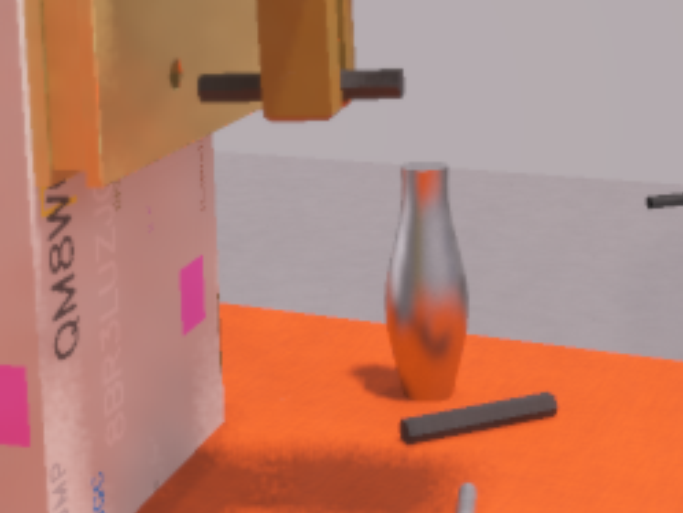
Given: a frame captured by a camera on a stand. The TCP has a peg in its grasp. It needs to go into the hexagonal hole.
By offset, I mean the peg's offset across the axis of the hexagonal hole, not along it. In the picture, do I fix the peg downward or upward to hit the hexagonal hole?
Fix it upward in the picture.
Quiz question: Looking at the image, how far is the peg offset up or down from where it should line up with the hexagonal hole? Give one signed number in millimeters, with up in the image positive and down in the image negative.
-3.4 mm
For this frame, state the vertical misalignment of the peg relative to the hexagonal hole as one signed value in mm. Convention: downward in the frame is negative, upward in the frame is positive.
-3.4 mm
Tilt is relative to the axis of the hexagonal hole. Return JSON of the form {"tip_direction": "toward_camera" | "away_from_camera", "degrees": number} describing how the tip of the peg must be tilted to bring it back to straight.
{"tip_direction": "away_from_camera", "degrees": 4}
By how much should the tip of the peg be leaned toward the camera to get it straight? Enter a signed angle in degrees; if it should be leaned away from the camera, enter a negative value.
-4°
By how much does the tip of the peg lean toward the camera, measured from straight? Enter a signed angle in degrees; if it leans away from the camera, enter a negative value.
4°
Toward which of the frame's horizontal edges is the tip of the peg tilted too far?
Toward the bottom edge
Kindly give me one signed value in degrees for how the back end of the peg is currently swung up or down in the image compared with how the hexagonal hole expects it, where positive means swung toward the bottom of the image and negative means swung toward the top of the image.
-2°
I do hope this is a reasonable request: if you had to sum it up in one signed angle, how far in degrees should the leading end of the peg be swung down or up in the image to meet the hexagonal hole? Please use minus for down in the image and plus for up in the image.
+2°
